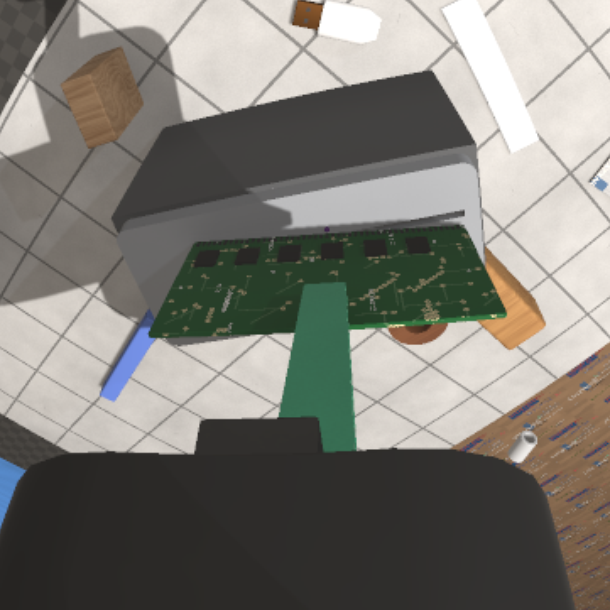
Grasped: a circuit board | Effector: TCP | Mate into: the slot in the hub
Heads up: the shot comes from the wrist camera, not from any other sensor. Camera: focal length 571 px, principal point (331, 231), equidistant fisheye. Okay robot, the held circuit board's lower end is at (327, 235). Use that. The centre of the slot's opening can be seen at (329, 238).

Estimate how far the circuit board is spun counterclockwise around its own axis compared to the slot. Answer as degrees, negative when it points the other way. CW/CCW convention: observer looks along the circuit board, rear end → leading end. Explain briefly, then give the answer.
Across its leading end, its midline runs from (201, 243) to (456, 226)
Matched to the slot, that would run from (205, 258) to (455, 210)
So it's rolled about 8° clockwise
Answer: -8
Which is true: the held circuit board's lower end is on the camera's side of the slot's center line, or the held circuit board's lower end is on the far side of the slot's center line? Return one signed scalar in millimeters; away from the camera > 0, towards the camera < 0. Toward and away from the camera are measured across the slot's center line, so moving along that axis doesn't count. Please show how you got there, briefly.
Leading end at (327, 235), slot at (329, 238)
Gap along the axis ≈ 1.1 mm
Pushed straight in, it lands at (327, 233)
Its miss has a component of 5.1 px towards the camera
Scale that way ≈ 2.35 px/mm
Offset = 5.1 / 2.35 = 2.2 mm
Answer: -2.2
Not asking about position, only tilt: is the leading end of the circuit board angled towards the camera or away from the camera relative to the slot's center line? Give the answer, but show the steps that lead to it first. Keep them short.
Leading end at (327, 235)
30 mm back along its center line: (326, 276)
If it were straight, that would be at (329, 289)
The difference has a component of 12.3 px towards the camera
At about 2.56 px/mm, that's 12.3 / 2.56 = 4.8 mm
Its rear end leans asin(4.8 / 30) = 9° that way, so its leading end points away from the camera
Answer: Away
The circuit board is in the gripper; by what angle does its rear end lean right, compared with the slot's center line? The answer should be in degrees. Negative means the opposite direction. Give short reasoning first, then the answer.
Leading end at (327, 235)
30 mm back along its center line: (326, 276)
If it were straight, that would be at (329, 289)
The difference has a component of 2.5 px left
At about 3.27 px/mm, that's 2.5 / 3.27 = 0.8 mm
Its rear end leans asin(0.8 / 30) = 2° that way, so its leading end points right
Answer: -2
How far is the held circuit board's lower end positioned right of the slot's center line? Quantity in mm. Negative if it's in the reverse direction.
-0.5
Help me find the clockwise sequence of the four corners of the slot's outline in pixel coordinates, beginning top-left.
(203, 259), (460, 210), (460, 217), (205, 264)
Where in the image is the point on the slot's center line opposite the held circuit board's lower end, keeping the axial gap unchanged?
(329, 240)
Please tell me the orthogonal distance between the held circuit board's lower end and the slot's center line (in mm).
2.2 mm
